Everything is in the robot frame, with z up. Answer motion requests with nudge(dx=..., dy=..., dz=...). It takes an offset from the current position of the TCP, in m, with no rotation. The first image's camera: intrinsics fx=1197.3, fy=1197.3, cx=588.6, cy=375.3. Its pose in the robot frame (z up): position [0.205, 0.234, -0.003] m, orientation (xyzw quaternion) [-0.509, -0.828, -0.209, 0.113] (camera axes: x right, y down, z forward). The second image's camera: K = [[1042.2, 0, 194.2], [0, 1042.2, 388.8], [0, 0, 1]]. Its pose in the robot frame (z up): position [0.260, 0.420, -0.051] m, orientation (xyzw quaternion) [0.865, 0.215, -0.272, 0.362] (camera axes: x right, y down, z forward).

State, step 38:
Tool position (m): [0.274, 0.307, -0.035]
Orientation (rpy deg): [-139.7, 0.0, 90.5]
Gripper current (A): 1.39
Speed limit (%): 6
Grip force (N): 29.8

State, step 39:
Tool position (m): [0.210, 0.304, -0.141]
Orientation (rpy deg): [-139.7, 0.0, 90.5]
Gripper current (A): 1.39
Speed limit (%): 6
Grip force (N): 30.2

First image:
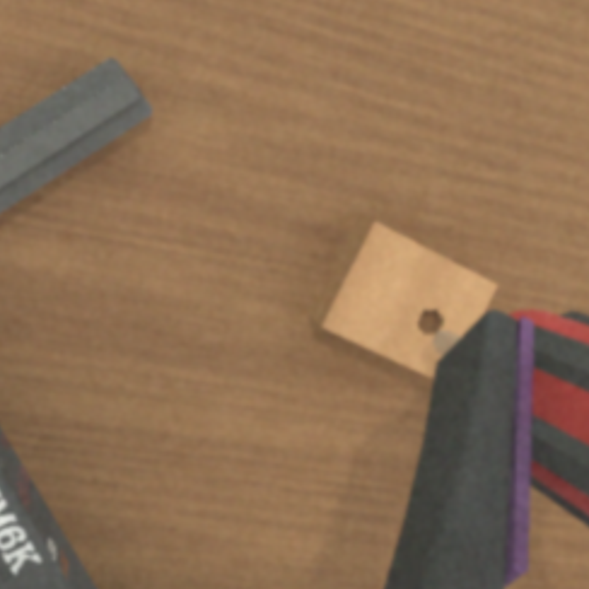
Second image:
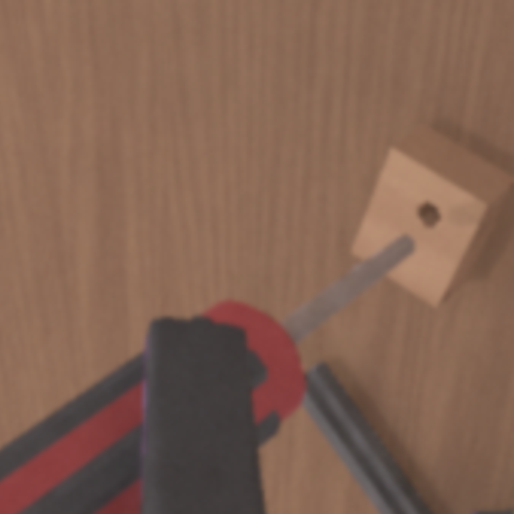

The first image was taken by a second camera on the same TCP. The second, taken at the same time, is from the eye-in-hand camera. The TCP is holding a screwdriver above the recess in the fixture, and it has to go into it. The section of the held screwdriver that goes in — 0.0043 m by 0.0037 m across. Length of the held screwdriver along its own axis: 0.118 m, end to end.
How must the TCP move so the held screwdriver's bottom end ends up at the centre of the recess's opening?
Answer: nudge(dx=-0.002, dy=0.000, dz=-0.010)

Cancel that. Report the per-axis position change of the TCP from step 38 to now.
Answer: [-0.064, -0.003, -0.106]
